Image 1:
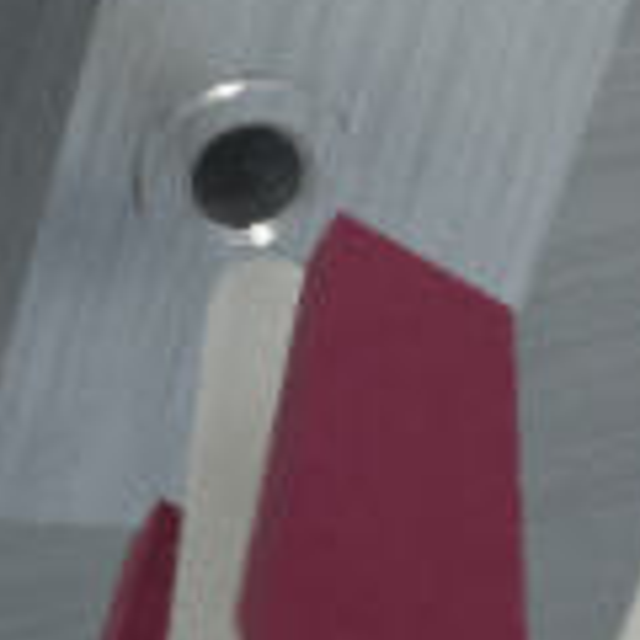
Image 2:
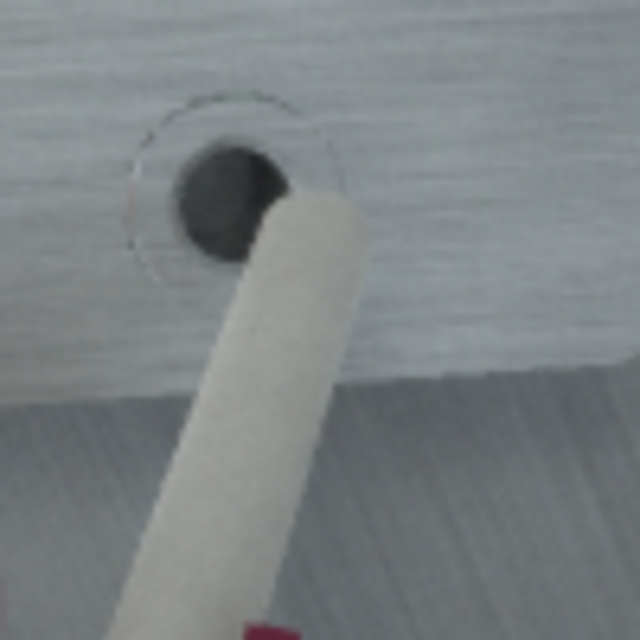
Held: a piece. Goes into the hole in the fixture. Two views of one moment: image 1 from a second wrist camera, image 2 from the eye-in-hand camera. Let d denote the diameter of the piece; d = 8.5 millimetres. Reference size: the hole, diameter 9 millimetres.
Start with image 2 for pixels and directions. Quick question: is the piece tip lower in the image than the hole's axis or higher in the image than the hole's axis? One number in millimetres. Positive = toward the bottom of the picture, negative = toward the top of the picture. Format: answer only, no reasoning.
1.0

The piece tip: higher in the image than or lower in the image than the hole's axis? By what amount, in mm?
lower, 1.0 mm

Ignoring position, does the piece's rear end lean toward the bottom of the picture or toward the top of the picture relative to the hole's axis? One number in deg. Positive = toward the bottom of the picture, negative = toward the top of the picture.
19

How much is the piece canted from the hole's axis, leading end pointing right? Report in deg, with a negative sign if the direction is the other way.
18

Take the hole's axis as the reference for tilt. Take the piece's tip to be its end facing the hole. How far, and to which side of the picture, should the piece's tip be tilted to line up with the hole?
18° to the left

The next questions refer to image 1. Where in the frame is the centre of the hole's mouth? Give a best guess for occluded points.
[250, 184]

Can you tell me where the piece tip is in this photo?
[266, 315]

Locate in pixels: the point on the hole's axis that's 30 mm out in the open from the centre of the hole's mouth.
[353, 394]

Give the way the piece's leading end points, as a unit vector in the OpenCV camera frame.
[-0.09, -0.02, 1.00]

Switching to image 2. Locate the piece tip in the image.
[316, 242]

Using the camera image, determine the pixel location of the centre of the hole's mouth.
[238, 207]

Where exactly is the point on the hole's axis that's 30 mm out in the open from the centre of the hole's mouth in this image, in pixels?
[306, 258]

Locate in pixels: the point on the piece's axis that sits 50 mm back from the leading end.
[190, 615]

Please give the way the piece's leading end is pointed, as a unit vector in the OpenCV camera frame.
[0.20, -0.54, 0.82]

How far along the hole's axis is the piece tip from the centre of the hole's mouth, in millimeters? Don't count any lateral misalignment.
14.1 mm

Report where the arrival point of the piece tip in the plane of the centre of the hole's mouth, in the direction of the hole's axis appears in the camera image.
[283, 219]

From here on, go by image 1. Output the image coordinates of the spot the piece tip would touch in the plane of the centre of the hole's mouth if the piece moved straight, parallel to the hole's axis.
[224, 222]

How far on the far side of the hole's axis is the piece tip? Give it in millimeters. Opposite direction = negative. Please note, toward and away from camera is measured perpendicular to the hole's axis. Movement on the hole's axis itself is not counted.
2.1

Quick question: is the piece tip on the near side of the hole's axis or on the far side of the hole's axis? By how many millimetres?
far side, 2.1 mm
